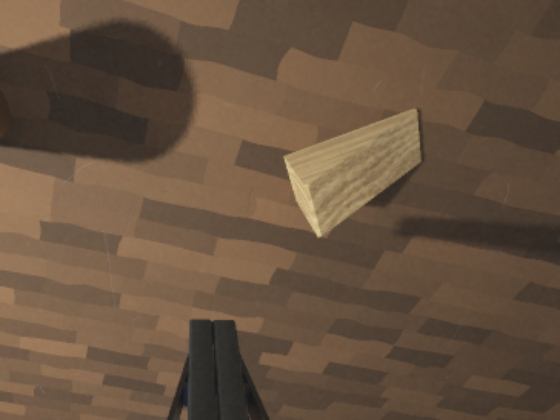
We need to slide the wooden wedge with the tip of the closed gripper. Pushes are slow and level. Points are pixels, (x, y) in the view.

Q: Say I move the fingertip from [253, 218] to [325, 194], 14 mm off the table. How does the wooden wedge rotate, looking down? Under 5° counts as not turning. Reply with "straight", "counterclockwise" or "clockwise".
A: counterclockwise
